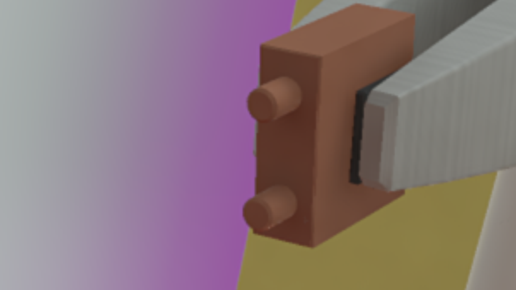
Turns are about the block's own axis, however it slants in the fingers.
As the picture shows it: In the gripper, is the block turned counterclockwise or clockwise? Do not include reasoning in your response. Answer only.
counterclockwise

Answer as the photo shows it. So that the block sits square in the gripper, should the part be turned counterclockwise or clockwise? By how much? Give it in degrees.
clockwise, 2°
